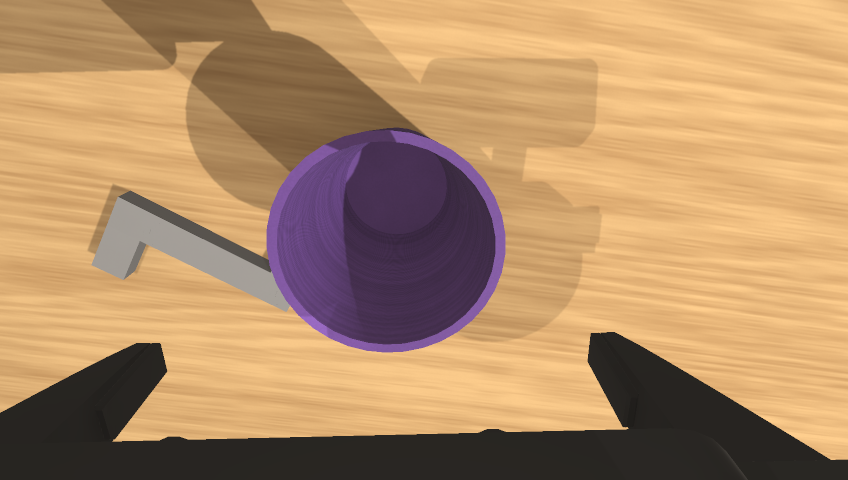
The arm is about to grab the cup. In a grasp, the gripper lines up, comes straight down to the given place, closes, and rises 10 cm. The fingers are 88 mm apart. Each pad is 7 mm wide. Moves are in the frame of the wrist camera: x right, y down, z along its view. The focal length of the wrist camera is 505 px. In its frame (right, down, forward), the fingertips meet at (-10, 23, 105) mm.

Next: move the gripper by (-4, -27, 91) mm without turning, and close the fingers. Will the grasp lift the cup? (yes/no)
yes
